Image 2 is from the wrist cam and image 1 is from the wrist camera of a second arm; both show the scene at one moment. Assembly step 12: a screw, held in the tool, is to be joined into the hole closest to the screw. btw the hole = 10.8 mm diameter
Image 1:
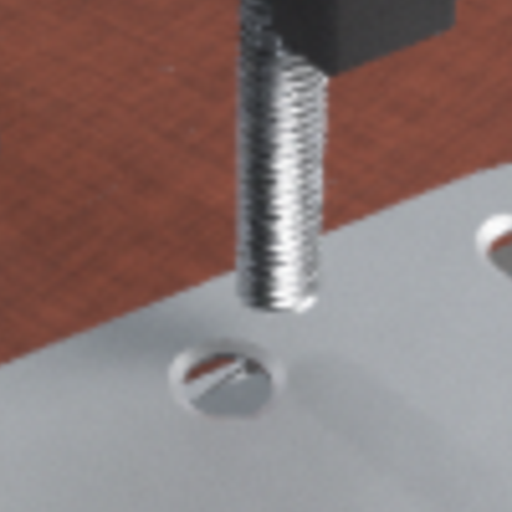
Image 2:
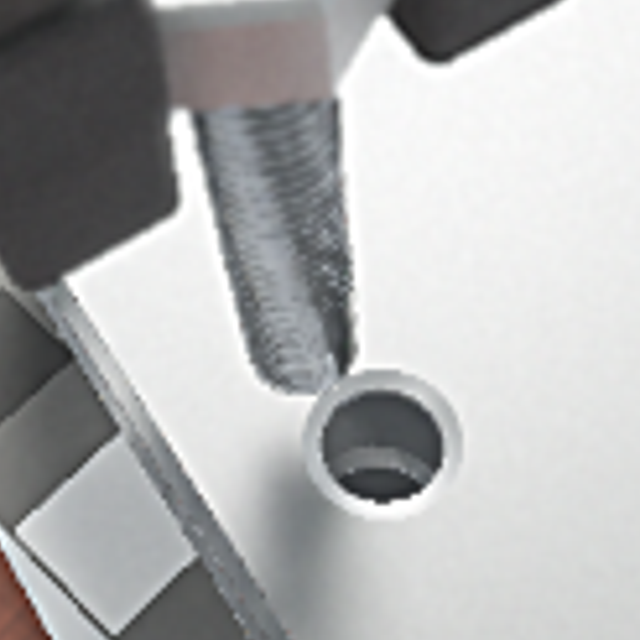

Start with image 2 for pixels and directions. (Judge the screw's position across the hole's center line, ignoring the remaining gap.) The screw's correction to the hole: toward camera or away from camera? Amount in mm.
Toward camera, 6 mm.
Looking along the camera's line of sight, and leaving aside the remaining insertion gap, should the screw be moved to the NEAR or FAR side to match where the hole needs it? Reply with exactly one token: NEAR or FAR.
NEAR
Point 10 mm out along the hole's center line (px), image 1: (230,315)
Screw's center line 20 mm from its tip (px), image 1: (280,151)
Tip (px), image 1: (277,290)
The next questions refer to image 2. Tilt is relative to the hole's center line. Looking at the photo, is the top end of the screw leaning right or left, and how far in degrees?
Left, 2°
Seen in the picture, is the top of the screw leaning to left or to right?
left
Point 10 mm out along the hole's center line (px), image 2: (384,396)
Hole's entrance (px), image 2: (382,441)
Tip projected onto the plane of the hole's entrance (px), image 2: (304,382)
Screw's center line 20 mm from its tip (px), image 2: (284,235)
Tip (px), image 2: (302,344)
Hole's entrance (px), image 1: (227,379)
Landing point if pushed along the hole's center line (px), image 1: (274,341)
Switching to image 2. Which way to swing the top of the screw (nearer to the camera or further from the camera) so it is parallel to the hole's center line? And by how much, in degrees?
Further, 2°
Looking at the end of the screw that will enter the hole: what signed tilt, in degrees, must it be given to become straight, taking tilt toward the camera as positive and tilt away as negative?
2°
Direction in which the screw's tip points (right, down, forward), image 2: [0.14, 0.45, 0.88]
